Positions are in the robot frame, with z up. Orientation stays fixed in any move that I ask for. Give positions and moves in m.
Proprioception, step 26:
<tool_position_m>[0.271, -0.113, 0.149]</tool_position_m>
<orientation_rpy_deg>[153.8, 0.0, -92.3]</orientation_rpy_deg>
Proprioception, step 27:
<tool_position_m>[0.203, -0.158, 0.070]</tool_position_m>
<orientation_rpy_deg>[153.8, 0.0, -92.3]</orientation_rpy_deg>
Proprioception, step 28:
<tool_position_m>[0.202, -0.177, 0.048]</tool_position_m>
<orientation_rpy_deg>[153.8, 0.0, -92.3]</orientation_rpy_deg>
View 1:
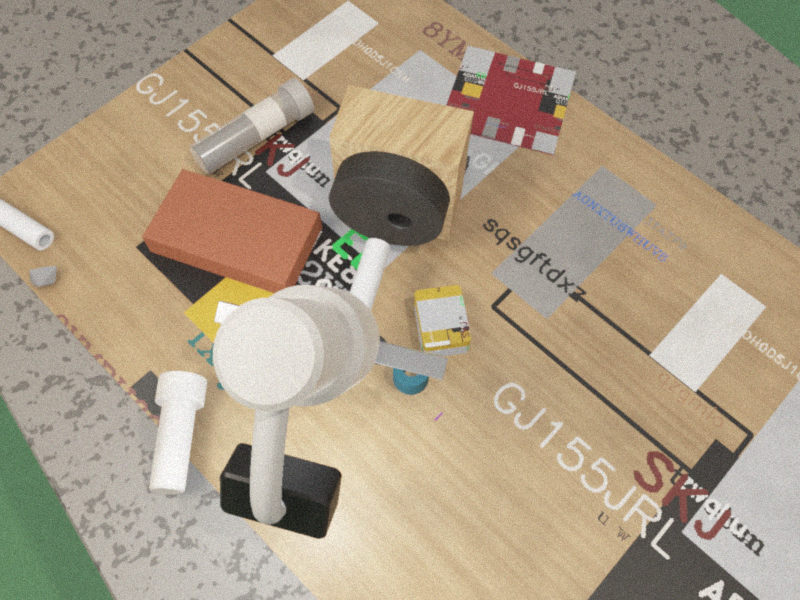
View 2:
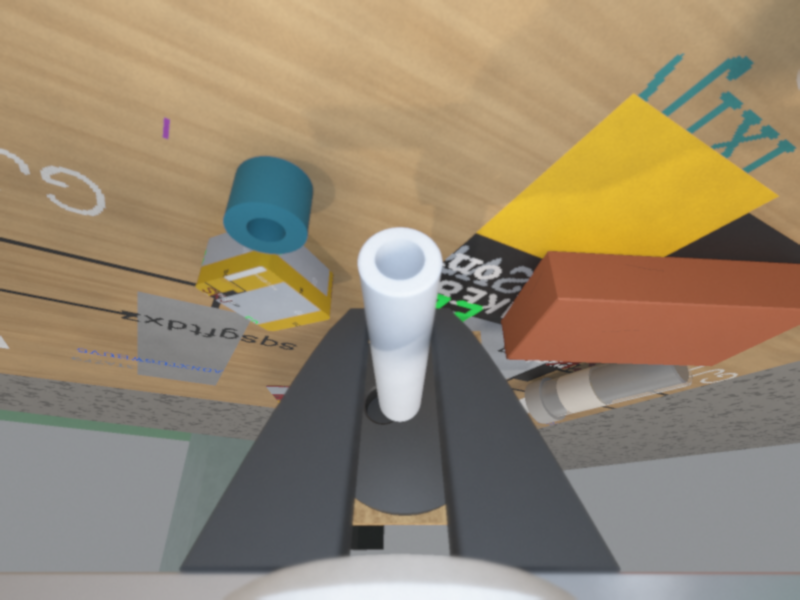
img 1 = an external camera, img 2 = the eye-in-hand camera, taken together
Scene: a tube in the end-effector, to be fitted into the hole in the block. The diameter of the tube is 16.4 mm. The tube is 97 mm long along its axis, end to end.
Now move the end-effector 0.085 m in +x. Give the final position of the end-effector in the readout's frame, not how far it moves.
[0.287, -0.177, 0.048]
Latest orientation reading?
[153.8, 0.0, -92.3]
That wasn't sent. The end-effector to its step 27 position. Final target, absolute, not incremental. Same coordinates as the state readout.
[0.203, -0.158, 0.070]
